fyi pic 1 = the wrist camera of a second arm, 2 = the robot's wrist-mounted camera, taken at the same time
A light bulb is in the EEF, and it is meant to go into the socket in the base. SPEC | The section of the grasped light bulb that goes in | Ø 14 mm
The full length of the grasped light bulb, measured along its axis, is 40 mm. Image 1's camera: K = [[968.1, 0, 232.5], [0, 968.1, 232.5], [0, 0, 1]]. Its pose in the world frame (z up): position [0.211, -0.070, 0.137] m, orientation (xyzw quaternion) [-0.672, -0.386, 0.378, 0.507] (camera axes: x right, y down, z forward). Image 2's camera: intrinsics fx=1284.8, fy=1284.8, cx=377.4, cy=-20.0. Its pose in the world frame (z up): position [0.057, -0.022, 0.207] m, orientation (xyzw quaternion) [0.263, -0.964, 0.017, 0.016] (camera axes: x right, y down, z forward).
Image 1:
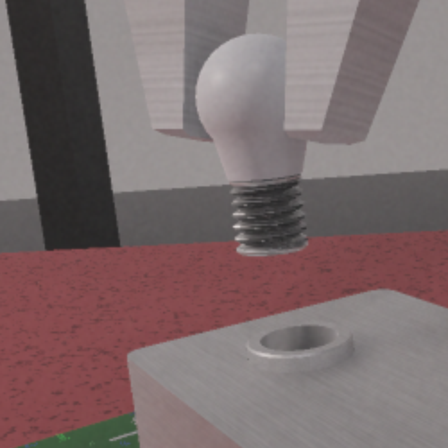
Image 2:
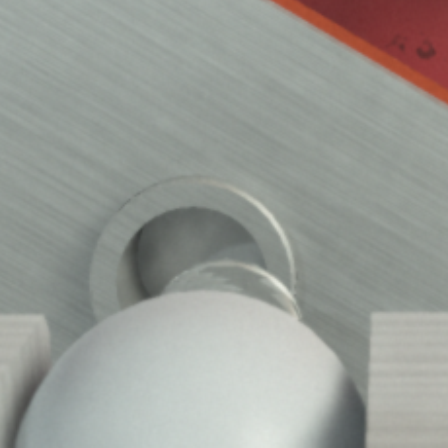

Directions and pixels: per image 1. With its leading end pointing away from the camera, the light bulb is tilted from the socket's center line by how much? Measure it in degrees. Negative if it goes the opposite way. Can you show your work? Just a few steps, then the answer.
If it were straight, the light bulb would be seen about 77° from end-on
It's seen about 80° from end-on
Its tail end leans 80 - 77 = 3° away from the camera, so its leading end points towards the camera
Answer: -3
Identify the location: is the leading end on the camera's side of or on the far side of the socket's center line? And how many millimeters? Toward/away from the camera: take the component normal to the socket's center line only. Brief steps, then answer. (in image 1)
Image 1: leading end at x=272, y=249, socket at x=299, y=337
Image 2: leading end at x=225, y=338, socket at x=192, y=282
Let g be the gap along the axis, d the offset away from image 1's camera, and s the offset to the right in image 1
s ≈ -3.1 mm
In image 1 it looks 16.9 mm out along the axis: 0.95 g + 0.31 d = 16.9
In image 2 it looks 4.6 mm across the axis (right is positive): 0.86 d - 0.5 s = 4.6
Solving: g = 16.6 mm, d = 3.5 mm
Answer: 3.5 mm to the far side
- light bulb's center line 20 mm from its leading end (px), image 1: x=261, y=143
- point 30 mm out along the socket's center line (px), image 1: x=281, y=180
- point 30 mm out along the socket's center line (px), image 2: x=149, y=367
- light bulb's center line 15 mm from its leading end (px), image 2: x=212, y=400
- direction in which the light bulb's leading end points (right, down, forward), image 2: [-0.05, -0.02, 1.00]
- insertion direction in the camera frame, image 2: [-0.04, 0.02, 1.00]
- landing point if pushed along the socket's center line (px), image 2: x=239, y=294
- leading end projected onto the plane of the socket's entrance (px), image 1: x=281, y=333
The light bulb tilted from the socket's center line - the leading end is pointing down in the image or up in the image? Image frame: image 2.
up
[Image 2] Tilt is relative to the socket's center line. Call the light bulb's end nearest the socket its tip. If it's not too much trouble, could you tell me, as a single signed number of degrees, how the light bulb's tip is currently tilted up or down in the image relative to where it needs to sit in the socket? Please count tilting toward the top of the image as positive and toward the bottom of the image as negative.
+3°
